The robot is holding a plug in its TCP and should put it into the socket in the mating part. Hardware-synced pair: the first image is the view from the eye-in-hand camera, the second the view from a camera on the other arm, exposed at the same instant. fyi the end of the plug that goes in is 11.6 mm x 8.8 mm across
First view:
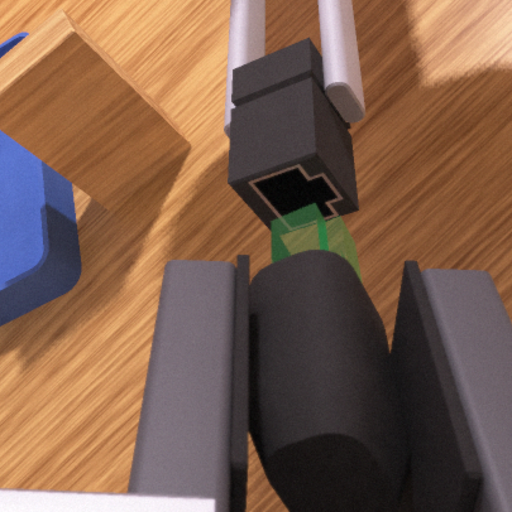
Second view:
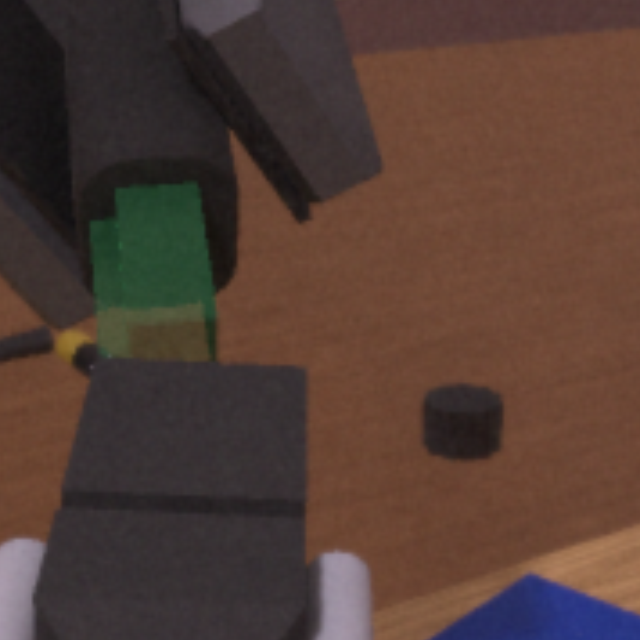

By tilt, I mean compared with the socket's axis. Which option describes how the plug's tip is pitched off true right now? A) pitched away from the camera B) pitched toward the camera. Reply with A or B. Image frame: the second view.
A

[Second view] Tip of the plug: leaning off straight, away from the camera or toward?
Away

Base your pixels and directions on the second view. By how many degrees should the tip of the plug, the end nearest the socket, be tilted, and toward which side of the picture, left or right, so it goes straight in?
12° to the left

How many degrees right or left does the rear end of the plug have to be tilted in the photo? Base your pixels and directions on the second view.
12° right.

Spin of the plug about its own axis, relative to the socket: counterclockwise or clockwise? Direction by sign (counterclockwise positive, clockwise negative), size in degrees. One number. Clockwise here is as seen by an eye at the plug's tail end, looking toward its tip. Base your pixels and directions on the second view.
-2
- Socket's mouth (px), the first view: (294, 198)
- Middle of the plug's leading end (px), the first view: (311, 243)
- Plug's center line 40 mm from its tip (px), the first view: (331, 481)
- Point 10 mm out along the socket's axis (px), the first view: (296, 254)
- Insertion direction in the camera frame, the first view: [0.04, -0.73, 0.68]
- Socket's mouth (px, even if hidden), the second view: (200, 451)
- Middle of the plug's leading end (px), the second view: (174, 373)
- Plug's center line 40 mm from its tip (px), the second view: (137, 51)
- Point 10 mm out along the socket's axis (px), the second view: (209, 378)
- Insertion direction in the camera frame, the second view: [0.00, 0.48, -0.88]
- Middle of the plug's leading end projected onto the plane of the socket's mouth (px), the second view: (162, 441)
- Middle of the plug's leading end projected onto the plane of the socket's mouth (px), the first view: (308, 191)

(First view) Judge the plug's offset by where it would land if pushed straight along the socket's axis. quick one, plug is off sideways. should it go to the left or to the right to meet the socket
to the left

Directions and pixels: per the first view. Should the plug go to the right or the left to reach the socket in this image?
The left
